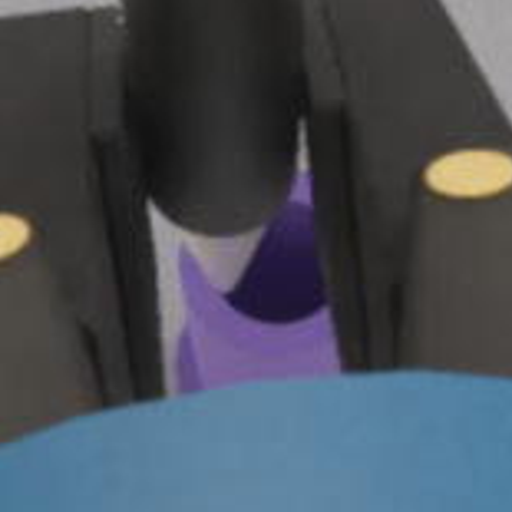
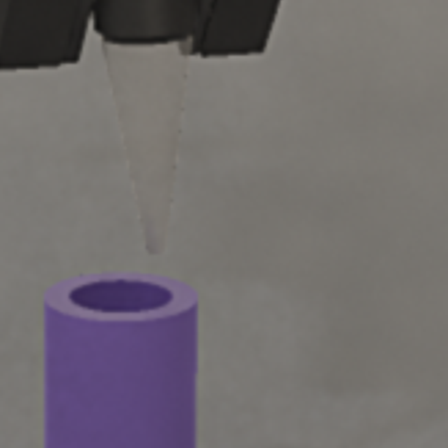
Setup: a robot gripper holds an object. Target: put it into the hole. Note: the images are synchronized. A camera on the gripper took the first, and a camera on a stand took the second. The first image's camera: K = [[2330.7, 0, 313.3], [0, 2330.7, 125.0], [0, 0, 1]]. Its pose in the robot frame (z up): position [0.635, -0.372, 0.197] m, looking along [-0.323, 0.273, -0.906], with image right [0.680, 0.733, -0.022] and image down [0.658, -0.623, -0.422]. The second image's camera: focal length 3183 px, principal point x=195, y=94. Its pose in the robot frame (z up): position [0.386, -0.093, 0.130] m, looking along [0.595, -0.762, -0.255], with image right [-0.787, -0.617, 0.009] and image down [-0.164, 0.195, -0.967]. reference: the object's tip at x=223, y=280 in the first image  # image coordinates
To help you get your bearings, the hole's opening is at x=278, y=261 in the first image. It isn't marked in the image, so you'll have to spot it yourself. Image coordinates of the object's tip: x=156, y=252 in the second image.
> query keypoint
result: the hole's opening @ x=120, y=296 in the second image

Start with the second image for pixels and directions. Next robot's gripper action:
Swing the object's rear end 3 deg right, pivoting on its tip. Move the object 4 mm left and 3 mm toward the camera. Then guide it straight in.
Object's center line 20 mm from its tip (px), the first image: x=220, y=183
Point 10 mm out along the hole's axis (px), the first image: x=274, y=211
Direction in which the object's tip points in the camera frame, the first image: [-0.02, 0.39, 0.92]
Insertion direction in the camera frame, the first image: [0.02, 0.42, 0.91]
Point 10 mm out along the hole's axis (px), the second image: x=121, y=201
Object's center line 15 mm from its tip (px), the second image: x=149, y=109
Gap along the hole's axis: 4 mm
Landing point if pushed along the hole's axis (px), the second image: x=155, y=285
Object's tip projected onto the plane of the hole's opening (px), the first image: x=226, y=296

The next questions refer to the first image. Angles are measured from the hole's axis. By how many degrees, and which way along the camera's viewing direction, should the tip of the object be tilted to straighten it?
2° toward the camera

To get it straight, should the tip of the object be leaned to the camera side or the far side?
Lean it 2° to the camera side.
